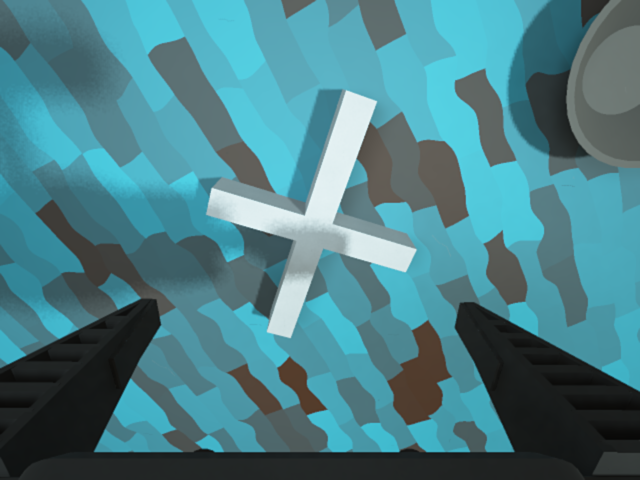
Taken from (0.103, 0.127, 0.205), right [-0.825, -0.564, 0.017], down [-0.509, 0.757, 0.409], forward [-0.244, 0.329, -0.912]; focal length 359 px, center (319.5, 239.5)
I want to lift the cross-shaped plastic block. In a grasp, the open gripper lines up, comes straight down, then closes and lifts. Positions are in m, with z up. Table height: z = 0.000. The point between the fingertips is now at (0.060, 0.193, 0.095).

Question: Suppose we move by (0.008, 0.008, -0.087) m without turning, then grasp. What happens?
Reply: A finger hits the cross-shaped plastic block on the way in.

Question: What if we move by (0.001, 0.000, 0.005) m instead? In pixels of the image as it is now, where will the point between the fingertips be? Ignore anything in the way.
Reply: (307, 320)

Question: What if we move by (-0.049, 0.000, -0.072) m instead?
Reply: (381, 278)
